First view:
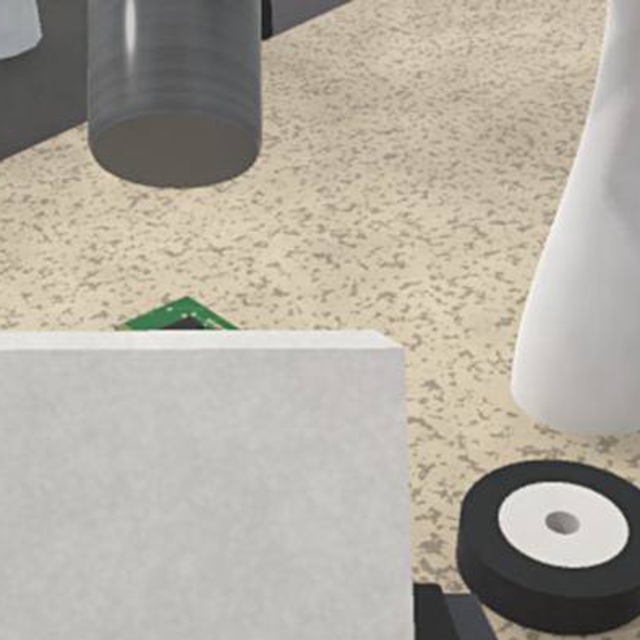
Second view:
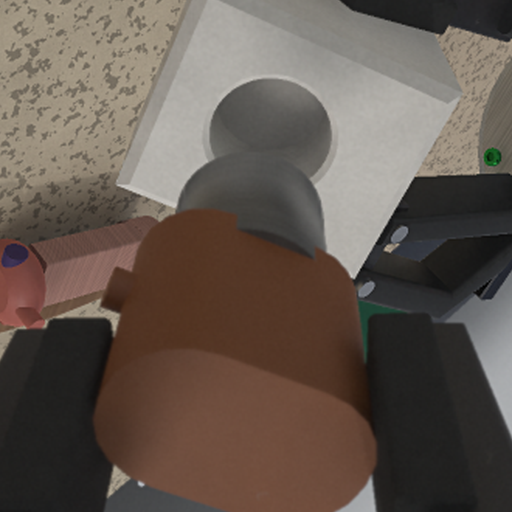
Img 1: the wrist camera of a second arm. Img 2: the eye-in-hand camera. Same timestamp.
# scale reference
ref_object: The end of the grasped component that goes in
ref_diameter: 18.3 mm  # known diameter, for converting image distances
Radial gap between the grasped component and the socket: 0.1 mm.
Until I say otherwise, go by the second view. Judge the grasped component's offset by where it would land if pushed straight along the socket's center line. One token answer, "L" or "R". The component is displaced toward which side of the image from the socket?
L
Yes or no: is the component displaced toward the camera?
Yes
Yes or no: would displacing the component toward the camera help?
No
